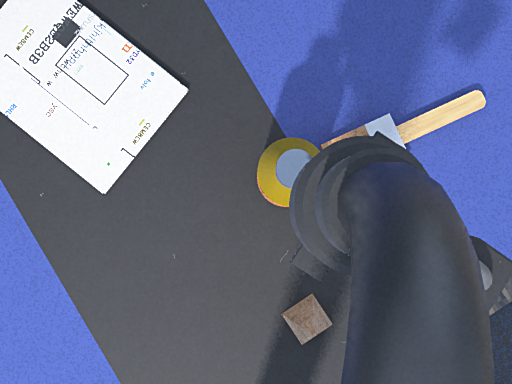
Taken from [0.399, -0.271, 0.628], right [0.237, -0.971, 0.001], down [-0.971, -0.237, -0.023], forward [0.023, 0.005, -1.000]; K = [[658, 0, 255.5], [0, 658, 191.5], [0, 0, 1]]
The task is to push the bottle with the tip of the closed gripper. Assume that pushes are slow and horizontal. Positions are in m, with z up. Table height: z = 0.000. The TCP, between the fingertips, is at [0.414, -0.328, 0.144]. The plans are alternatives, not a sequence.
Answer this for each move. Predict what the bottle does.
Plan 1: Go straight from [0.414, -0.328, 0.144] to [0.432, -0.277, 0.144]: It starts to tip over.
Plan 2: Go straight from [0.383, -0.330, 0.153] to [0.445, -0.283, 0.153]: It starts to tip over.
